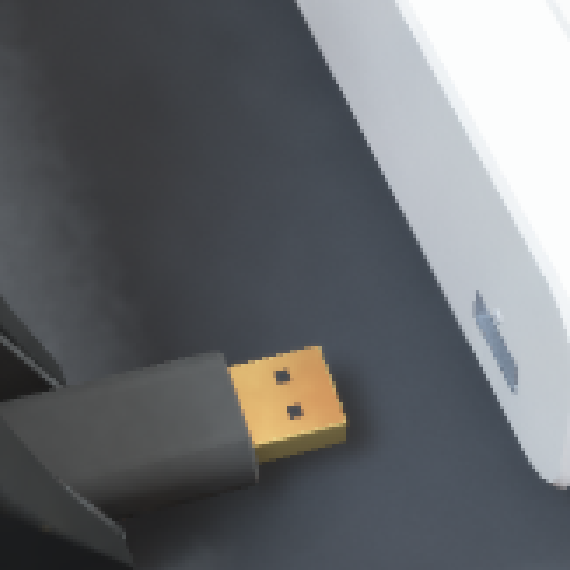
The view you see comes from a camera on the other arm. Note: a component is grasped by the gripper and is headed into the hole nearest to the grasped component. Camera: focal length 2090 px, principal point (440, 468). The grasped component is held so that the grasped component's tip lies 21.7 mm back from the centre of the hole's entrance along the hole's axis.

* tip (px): (333, 393)
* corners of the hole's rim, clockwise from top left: (477, 292), (516, 368), (514, 392), (475, 317)
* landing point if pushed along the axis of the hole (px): (494, 343)
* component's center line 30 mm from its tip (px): (94, 452)
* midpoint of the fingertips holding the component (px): (74, 480)
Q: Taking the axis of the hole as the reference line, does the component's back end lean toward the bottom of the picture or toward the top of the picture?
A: up
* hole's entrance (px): (495, 342)
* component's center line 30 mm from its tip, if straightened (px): (98, 464)
